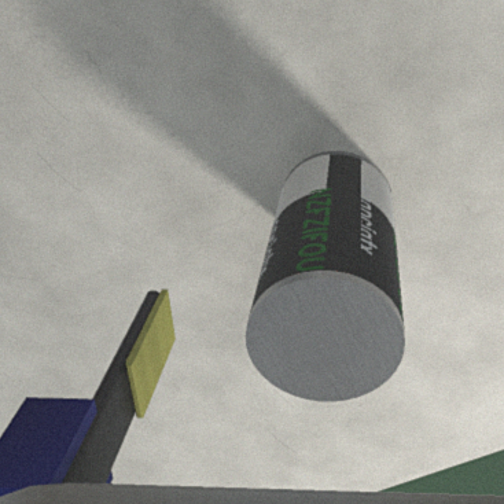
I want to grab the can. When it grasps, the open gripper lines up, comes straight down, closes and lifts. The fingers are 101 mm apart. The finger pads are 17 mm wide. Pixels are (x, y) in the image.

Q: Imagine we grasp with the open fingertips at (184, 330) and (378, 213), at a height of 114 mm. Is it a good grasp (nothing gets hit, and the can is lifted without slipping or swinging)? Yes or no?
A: No
